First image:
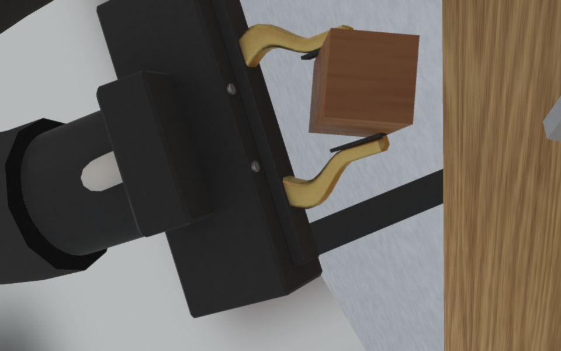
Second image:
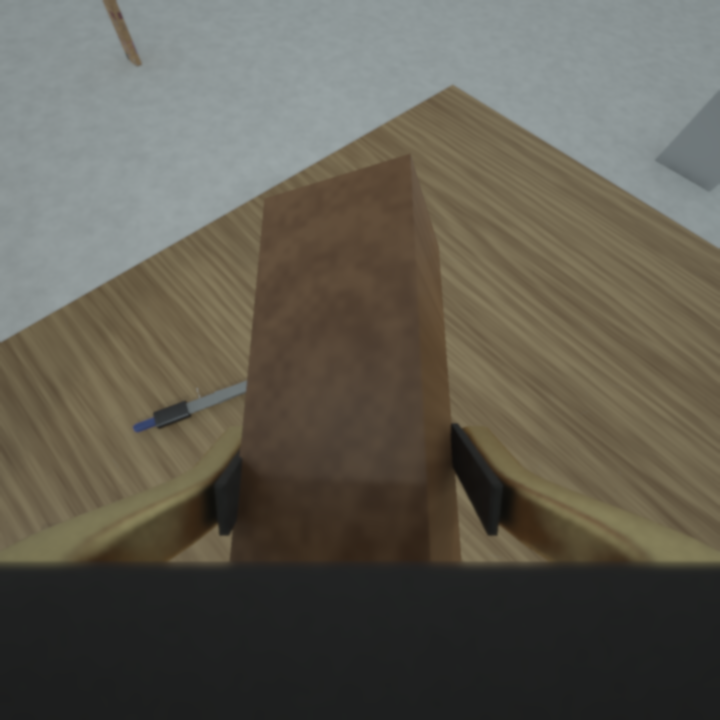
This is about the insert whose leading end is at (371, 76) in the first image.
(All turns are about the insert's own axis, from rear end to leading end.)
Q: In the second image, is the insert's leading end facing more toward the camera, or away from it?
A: Away

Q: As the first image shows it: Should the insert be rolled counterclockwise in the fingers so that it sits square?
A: Yes

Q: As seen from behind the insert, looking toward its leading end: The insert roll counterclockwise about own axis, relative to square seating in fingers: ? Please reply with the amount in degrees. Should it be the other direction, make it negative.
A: +22

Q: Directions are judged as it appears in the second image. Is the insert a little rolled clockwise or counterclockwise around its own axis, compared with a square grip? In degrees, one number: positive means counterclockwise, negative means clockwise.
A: +22

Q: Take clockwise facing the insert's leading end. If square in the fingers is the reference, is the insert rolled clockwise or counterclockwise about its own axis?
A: Clockwise
